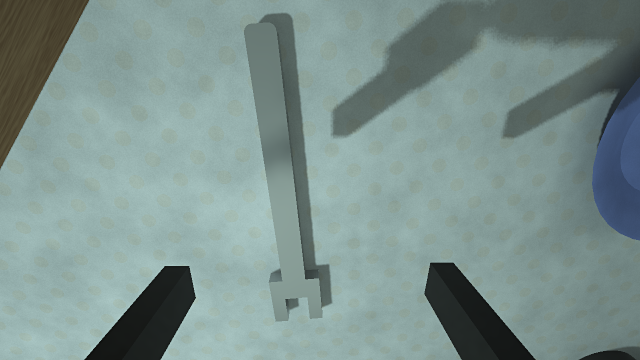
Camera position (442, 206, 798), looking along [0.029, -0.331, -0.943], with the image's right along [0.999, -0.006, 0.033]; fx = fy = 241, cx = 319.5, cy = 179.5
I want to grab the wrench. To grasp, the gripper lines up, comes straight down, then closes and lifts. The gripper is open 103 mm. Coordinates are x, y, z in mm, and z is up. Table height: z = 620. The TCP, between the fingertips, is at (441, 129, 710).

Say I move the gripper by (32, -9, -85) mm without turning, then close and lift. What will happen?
A finger hits the wrench on the way in.

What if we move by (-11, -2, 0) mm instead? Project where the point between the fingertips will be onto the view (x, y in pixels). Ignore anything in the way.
(288, 282)

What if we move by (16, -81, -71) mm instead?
(332, 295)

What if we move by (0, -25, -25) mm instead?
(312, 281)

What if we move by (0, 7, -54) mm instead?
(311, 209)

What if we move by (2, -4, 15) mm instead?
(317, 312)

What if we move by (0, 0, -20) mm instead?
(311, 250)

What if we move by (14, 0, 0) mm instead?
(343, 276)

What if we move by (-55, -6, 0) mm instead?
(188, 291)
